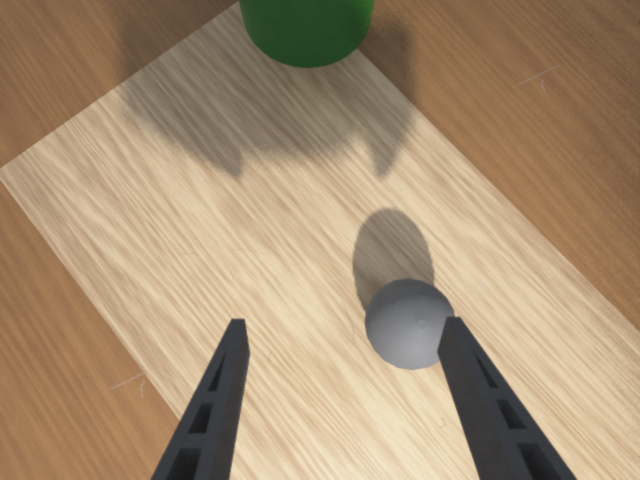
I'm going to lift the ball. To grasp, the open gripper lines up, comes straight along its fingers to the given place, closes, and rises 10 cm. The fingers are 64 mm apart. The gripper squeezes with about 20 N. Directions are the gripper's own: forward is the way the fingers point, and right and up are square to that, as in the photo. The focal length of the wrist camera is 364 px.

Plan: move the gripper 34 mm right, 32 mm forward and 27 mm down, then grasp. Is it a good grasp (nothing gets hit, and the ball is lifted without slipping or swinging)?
Yes

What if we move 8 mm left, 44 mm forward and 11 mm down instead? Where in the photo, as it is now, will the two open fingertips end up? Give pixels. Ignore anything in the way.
(248, 275) and (391, 274)

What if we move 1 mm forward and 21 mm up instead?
(240, 286) and (453, 284)

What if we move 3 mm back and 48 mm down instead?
(259, 425) and (420, 422)

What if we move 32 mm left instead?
(149, 337) and (345, 335)

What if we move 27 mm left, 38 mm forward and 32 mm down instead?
(209, 320) and (347, 319)

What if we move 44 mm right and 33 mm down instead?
(371, 394) and (538, 392)
